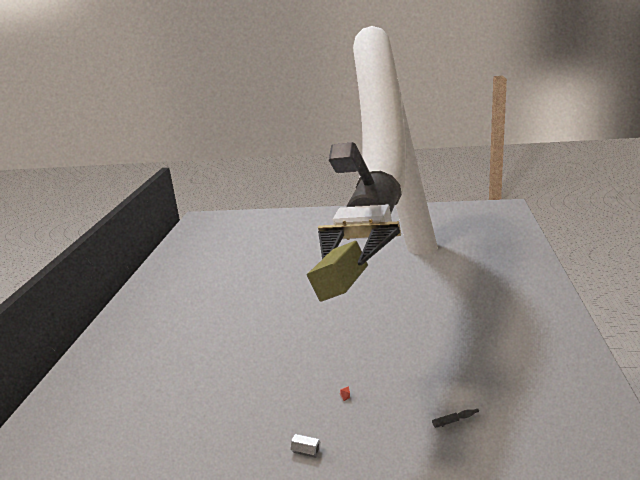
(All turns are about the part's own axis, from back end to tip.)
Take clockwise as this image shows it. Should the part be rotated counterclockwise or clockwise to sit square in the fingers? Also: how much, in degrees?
19° clockwise
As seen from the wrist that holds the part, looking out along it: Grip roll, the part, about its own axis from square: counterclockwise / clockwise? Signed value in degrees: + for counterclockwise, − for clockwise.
-19
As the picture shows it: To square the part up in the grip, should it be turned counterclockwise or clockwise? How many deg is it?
19° clockwise
